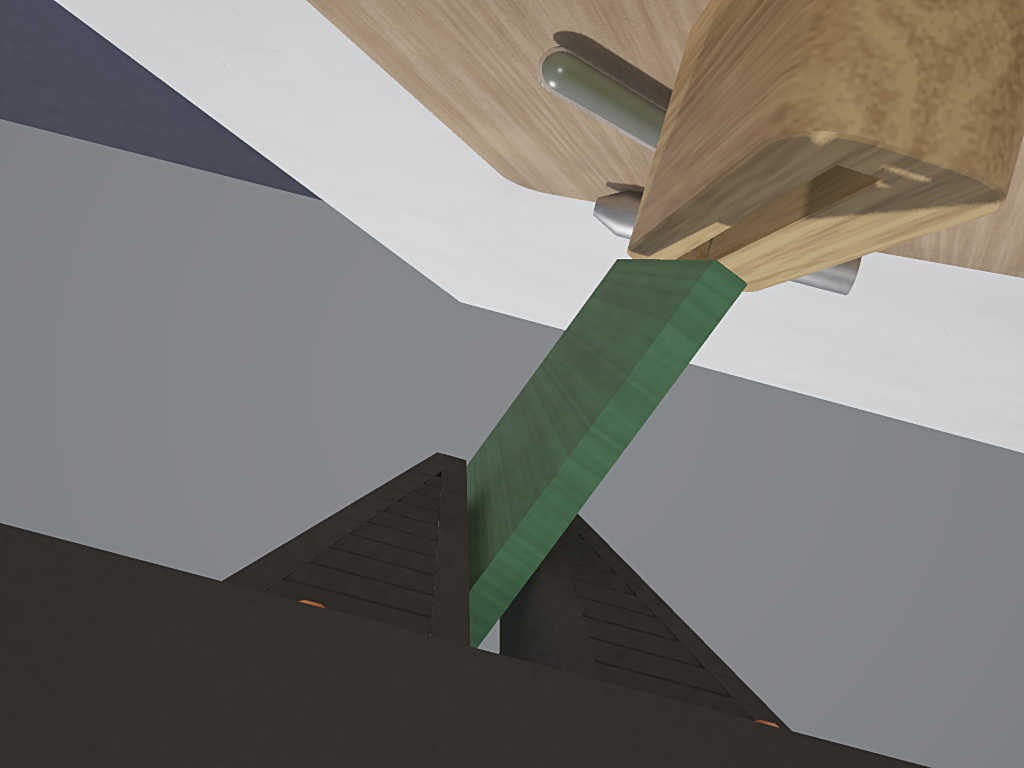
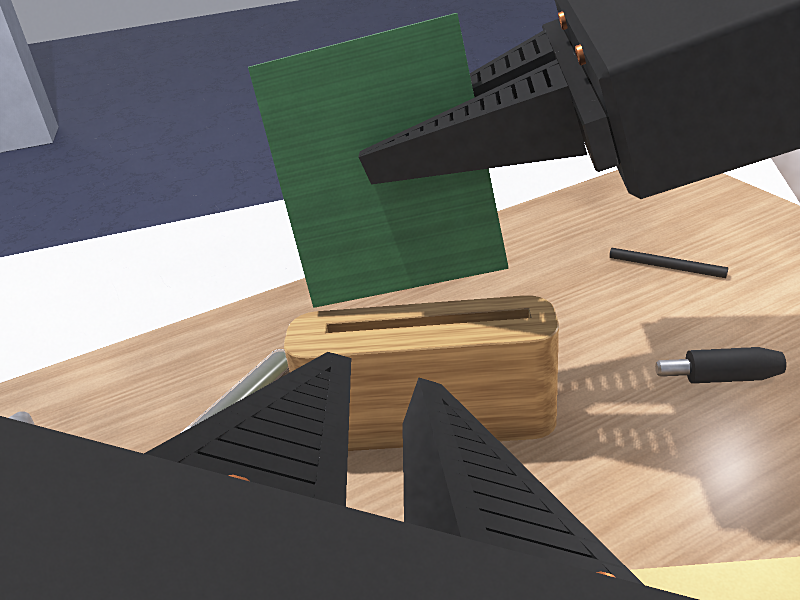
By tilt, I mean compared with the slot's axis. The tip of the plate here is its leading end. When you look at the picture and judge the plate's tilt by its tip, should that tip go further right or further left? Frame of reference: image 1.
The tip should go further left.
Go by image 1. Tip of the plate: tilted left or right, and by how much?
Right by 21°
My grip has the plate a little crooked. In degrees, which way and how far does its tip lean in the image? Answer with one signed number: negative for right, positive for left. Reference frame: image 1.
-21°
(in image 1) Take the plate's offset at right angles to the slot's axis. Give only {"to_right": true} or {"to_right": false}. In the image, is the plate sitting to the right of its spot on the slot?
{"to_right": false}
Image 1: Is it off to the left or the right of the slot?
left
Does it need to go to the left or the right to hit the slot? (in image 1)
right
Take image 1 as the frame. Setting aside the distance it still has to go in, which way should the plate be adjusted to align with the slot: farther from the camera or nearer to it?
Nearer
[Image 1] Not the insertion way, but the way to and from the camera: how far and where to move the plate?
2.5 mm closer to the camera
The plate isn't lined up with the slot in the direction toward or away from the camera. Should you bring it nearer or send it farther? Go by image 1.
Nearer
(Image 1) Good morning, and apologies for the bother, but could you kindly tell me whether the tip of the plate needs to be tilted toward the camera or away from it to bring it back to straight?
Away
